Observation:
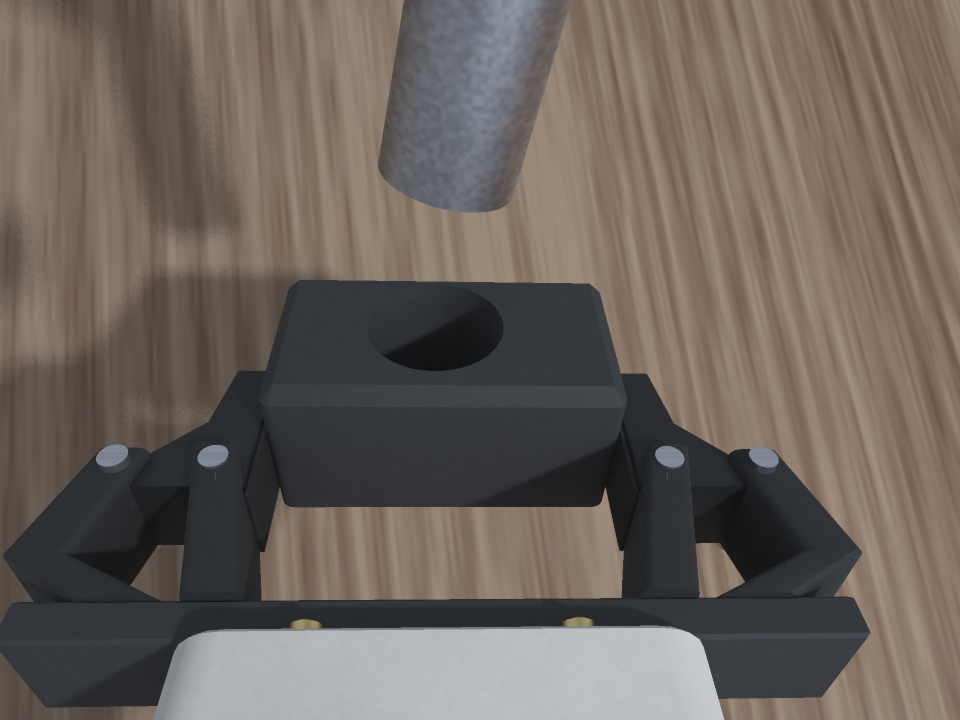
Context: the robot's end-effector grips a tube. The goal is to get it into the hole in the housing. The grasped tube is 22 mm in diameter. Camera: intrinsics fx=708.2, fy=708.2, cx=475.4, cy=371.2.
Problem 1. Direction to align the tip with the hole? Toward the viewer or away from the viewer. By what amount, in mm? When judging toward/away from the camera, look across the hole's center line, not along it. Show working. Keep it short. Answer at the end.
Tip at (446, 177), hole at (435, 324)
Gap along the axis ≈ 23.8 mm
Pushed straight in, it lands at (446, 297)
Its miss has a component of 27.5 px away from the viewer
Scale that way ≈ 3.47 px/mm
Offset = 27.5 / 3.47 = 7.9 mm
So: 7.9 mm toward
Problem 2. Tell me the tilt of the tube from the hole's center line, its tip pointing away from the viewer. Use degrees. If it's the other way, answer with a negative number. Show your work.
If it were straight, the tube would be seen about 63° from end-on
It's seen about 66° from end-on
Its rear end leans 66 - 63 = 3° away from the viewer, so its tip points toward the viewer
So: -3
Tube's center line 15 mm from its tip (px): (468, 82)
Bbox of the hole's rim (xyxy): [366, 285, 503, 370]
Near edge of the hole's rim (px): (435, 371)
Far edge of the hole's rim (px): (435, 284)
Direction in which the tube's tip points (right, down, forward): [-0.23, 0.74, 0.63]
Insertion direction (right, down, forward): [-0.03, 0.73, 0.68]
